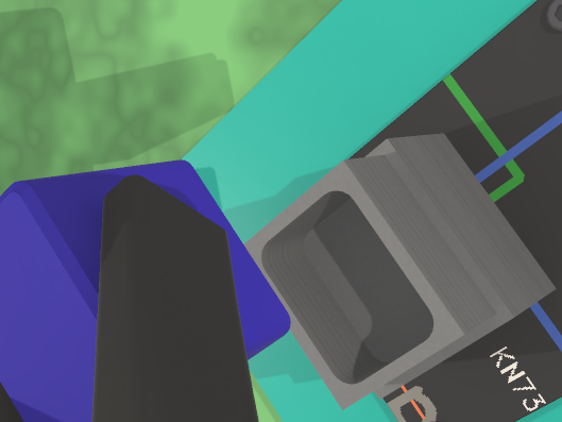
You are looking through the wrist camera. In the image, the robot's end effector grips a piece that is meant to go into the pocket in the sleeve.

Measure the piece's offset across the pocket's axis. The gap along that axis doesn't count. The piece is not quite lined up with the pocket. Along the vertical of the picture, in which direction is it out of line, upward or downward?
Upward
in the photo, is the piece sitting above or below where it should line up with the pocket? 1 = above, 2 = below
1
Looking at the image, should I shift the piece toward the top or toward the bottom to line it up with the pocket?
Shift it toward the bottom of the image.
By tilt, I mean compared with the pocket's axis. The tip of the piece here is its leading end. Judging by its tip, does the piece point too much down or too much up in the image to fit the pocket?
up
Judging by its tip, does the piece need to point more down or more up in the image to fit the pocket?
down
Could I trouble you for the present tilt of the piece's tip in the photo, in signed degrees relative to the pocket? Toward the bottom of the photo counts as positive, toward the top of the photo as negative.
-2°
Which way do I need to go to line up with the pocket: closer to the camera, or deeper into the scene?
Deeper into the scene.
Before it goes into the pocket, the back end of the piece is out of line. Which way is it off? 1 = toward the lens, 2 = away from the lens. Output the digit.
1
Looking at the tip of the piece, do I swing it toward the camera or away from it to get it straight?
Toward
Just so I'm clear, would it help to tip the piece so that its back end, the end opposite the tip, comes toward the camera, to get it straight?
No
